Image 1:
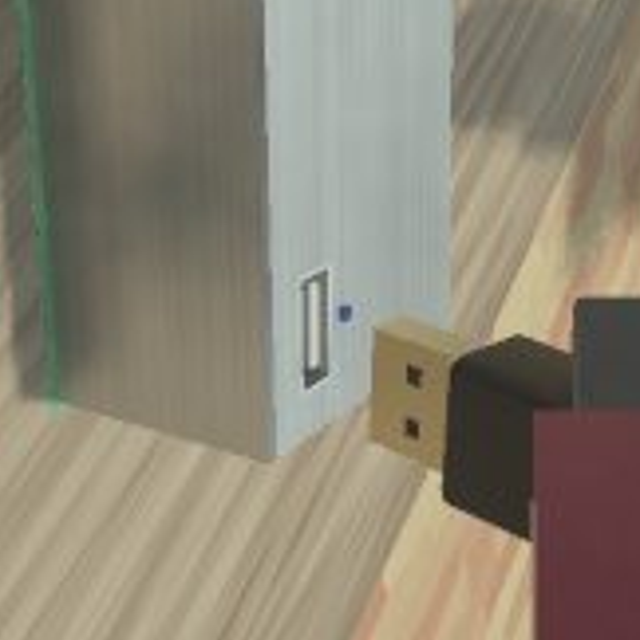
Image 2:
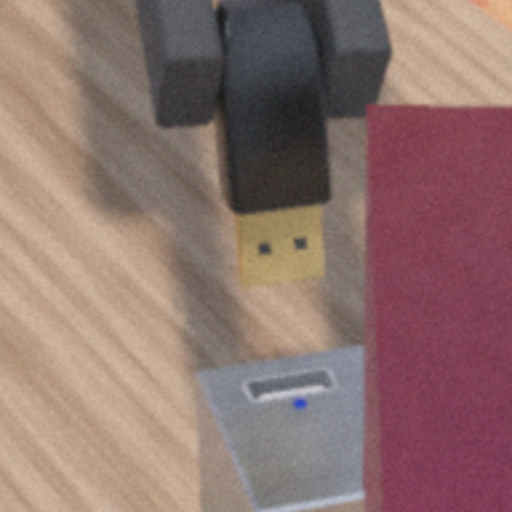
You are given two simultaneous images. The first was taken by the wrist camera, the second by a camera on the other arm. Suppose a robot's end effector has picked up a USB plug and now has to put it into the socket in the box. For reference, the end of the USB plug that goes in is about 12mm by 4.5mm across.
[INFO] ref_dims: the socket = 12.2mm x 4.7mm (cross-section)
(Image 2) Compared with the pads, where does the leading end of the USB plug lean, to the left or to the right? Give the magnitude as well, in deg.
Right, 4°
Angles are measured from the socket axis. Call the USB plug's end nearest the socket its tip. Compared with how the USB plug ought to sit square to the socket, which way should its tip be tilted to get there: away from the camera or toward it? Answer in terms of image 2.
Away from the camera
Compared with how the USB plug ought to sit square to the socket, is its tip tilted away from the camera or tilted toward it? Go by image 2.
Toward it
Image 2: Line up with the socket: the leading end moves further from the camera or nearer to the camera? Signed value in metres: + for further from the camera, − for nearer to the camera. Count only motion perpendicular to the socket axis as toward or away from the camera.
-0.0077
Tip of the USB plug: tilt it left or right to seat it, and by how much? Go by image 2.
Left by 4°
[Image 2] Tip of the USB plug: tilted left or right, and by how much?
Right by 4°
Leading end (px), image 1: (385, 377)
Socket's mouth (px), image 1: (315, 329)
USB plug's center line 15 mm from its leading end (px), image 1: (504, 427)
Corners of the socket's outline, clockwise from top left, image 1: (300, 282), (327, 267), (329, 374), (303, 391)
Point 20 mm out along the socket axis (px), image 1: (483, 371)
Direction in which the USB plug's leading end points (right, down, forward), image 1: [-0.78, -0.25, 0.57]
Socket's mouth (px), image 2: (290, 384)
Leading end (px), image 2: (282, 278)
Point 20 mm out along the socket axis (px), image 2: (290, 267)
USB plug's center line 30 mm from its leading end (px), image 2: (266, 77)
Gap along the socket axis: 0.0136 m
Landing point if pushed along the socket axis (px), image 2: (282, 355)
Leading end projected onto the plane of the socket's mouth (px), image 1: (270, 347)
